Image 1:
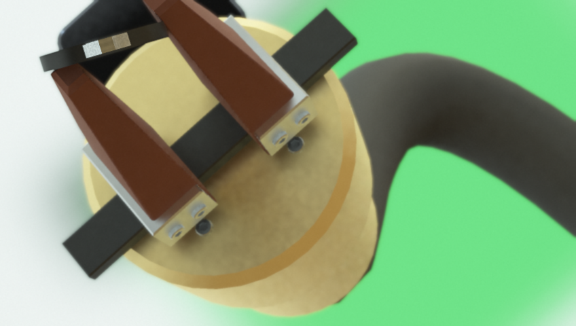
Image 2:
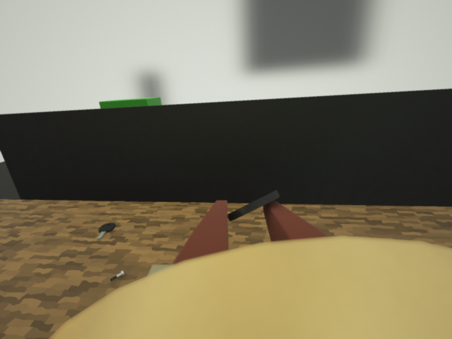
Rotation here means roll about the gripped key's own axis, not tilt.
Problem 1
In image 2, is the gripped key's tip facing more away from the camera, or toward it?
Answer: away
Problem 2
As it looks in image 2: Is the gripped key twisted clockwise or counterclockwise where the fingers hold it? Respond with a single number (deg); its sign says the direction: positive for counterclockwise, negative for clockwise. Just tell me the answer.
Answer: 25
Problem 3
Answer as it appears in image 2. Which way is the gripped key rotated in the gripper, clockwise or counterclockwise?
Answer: counterclockwise
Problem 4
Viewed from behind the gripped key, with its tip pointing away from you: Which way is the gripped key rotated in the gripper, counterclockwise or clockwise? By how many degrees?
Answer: counterclockwise, 25°
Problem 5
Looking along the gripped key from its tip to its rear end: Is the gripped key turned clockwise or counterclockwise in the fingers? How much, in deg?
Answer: clockwise, 25°
